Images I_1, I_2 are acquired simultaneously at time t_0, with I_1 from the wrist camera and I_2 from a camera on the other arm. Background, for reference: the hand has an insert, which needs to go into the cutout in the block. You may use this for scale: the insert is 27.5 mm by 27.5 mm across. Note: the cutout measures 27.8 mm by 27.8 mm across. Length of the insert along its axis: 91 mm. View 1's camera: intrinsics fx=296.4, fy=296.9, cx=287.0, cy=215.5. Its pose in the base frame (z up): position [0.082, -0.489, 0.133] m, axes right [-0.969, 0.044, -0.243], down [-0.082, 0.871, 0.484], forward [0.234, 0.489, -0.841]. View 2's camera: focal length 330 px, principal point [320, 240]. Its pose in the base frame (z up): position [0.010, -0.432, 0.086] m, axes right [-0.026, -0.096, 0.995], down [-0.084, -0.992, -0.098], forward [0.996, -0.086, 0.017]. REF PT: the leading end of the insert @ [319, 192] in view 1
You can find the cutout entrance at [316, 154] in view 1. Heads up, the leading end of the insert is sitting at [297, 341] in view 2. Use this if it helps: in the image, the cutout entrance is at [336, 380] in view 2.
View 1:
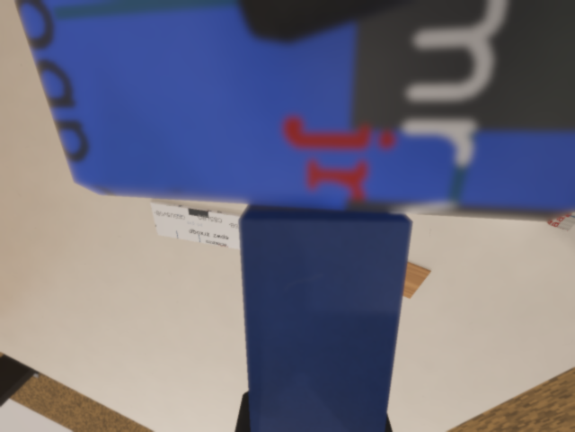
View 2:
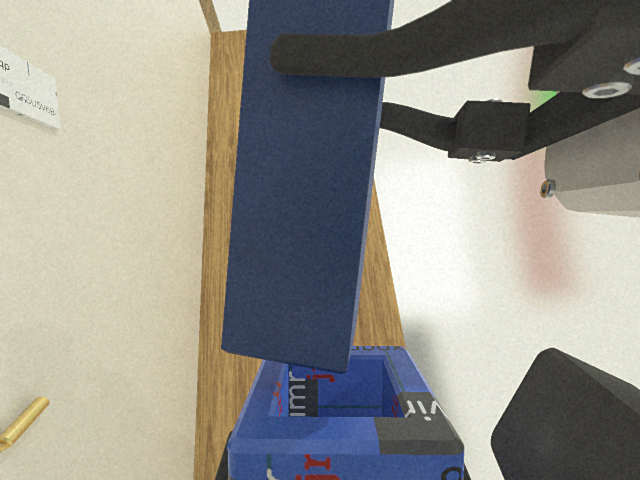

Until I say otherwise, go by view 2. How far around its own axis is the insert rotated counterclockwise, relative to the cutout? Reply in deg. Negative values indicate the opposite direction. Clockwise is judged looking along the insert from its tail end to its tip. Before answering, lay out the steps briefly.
Across its tip, its midline runs from [249, 333] to [346, 350]
Matched to the cutout, that would run from [247, 336] to [346, 346]
So it's rolled about 9° clockwise
Final answer: -9
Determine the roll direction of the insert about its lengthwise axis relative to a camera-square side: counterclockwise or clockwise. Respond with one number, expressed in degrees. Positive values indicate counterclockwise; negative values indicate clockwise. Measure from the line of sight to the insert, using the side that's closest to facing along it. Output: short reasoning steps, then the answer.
Across its tip, its midline runs from [249, 333] to [346, 350]
Square to the camera, that would run from [247, 336] to [346, 345]
So it's rolled about 12° clockwise
Final answer: -12
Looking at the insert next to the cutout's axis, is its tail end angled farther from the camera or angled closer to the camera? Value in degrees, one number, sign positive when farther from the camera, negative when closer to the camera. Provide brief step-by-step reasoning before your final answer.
Tip at [297, 341]
50 mm back along its center line: [317, 138]
If it were straight, that would be at [295, 137]
The difference has a component of 0.4 px closer to the camera
At about 0.95 px/mm, that's 0.4 / 0.95 = 0.4 mm
Its tail end leans asin(0.4 / 50) = 0° that way
Final answer: 0
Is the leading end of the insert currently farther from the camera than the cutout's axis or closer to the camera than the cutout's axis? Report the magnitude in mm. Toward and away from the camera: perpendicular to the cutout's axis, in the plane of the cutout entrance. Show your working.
View 2: tip at [297, 341], cutout at [336, 380]
View 1: tip at [319, 192], cutout at [316, 154]
Let g be the gap along the axis, d the offset away from view 2's camera, and s the offset to the right in view 2
s ≈ -9.9 mm
In view 2 it looks 8.8 mm out along the axis: 0.88 g + 0.47 d + 0.03 s = 8.8
In view 1 it looks 0.9 mm across the axis (right is positive): -0.99 d - 0.14 s = 0.9
Solving: g = 10.1 mm, d = 0.5 mm
Final answer: Farther, 0.5 mm
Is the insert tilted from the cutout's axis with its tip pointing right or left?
Left
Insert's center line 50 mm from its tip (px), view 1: [313, 385]
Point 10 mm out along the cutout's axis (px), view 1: [315, 212]
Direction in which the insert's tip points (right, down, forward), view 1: [0.00, -0.95, -0.31]
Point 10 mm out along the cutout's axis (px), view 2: [336, 341]
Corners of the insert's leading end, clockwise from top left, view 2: [228, 353], [266, 318], [351, 332], [340, 374]
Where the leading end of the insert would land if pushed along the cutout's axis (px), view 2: [297, 379]
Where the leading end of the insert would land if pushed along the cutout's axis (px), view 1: [321, 142]
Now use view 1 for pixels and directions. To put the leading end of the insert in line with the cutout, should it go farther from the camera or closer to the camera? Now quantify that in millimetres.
Closer, 9.9 mm
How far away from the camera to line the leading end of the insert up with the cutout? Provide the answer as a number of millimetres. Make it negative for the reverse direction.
-9.9
